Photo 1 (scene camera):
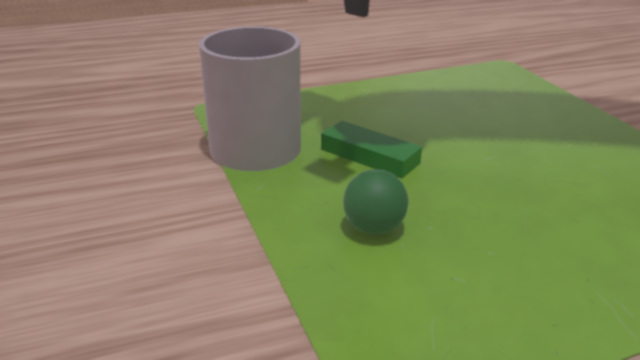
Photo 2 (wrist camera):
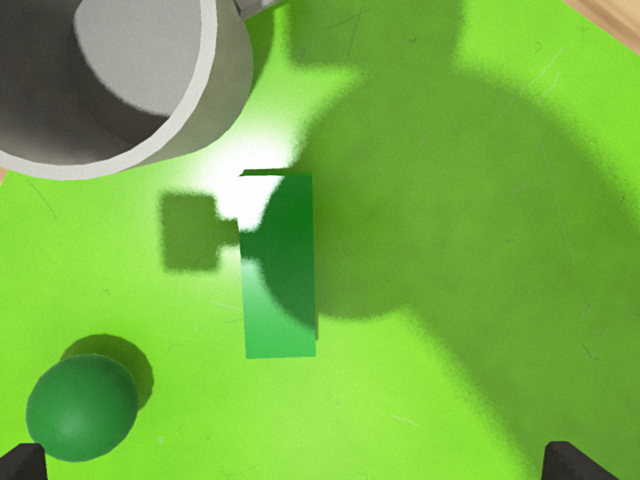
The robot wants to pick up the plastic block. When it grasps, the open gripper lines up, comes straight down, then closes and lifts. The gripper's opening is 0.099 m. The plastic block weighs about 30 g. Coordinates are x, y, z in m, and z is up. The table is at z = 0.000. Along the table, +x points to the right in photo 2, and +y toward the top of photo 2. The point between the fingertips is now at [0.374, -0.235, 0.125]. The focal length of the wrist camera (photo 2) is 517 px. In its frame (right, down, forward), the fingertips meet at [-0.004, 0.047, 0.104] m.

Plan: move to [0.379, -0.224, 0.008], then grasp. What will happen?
It's held firmly, and lifts cleanly.

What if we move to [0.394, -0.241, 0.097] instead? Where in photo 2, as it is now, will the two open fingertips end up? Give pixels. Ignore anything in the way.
[183, 422] and [567, 422]

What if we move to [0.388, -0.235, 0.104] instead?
[150, 415] and [560, 414]

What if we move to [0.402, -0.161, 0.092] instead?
[205, 93] and [625, 102]

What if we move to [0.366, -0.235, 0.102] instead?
[61, 413] and [470, 412]
